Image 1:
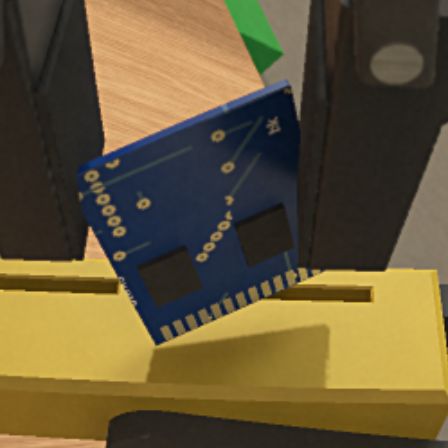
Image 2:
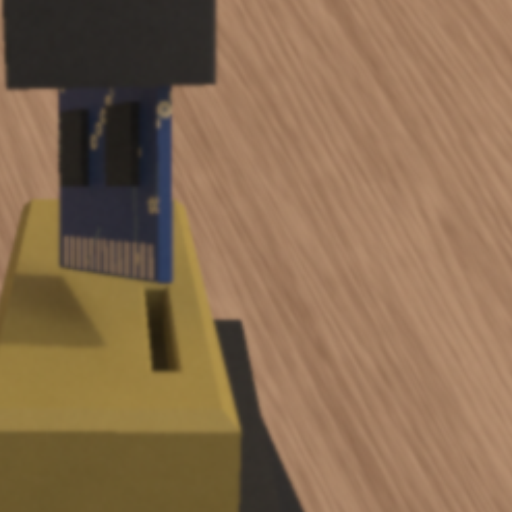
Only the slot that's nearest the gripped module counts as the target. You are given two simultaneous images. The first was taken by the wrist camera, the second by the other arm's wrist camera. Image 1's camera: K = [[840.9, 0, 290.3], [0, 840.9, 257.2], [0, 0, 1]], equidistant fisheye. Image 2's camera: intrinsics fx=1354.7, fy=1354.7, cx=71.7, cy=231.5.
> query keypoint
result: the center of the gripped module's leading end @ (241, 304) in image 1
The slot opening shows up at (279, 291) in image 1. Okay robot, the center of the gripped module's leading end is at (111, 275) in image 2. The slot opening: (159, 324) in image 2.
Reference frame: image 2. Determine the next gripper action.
Tilt the gripped module's back end 12 deg towards the camera, pivoting on its leading end. Turn it 23 deg clockwise, as seen from its back end. Shift the gripped module 0.53 cm right and 0.57 cm towards the camera. Then push it straight in.
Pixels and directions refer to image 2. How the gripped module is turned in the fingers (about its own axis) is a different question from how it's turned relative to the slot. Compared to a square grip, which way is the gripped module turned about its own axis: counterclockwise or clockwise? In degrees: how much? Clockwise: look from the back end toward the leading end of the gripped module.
23 deg counterclockwise
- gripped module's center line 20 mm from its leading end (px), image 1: (211, 222)
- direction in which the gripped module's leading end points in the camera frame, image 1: [0.15, 0.58, 0.80]
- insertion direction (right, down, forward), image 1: [-0.06, 0.60, 0.80]
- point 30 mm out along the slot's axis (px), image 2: (163, 47)
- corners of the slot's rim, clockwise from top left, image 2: (143, 285), (164, 285), (177, 370), (152, 370)
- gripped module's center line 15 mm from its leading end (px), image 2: (110, 141)
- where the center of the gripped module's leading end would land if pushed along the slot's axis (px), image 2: (111, 307)
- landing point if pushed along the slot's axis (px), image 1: (241, 318)
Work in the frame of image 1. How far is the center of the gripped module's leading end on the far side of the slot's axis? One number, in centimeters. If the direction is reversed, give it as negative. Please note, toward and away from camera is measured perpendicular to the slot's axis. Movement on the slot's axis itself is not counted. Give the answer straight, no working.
-0.53
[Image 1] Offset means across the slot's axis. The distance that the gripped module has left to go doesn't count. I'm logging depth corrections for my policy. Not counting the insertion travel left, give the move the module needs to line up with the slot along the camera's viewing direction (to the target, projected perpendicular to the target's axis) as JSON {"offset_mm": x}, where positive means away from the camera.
{"offset_mm": 5.3}
